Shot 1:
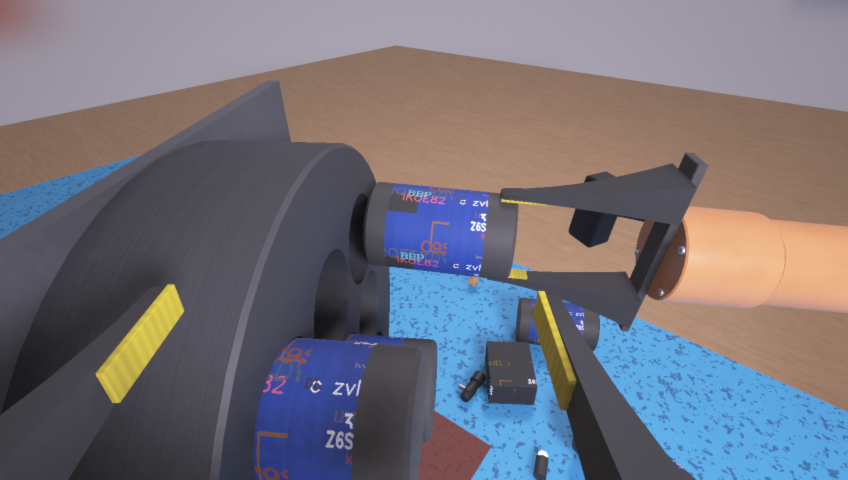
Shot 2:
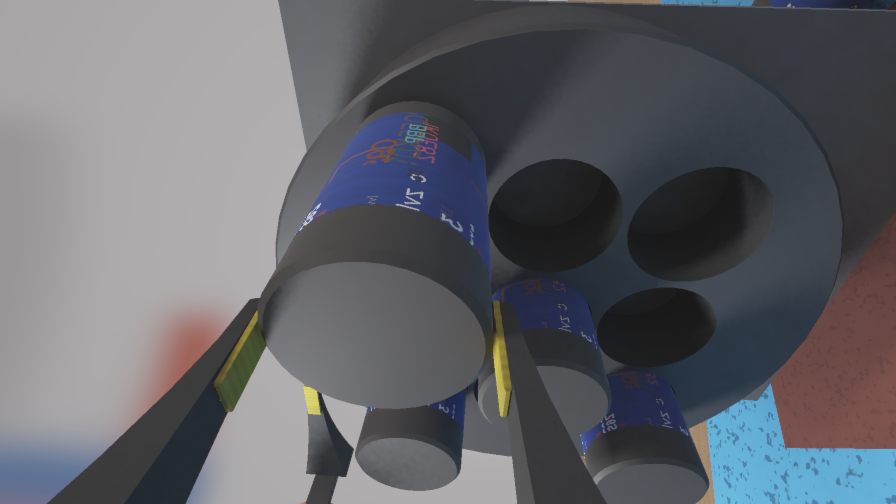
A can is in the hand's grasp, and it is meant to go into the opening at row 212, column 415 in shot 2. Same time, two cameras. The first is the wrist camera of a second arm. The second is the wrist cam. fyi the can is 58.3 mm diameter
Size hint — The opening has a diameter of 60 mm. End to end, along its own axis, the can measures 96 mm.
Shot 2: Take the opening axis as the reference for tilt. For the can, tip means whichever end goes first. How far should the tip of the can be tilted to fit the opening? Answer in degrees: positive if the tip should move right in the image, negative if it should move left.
+3°

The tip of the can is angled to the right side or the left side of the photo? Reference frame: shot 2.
It is angled to the left side.

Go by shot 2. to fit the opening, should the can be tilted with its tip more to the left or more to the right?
right

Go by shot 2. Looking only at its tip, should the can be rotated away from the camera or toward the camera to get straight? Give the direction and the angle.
Away from the camera, 2°

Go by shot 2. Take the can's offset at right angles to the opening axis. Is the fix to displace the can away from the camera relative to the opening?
Yes
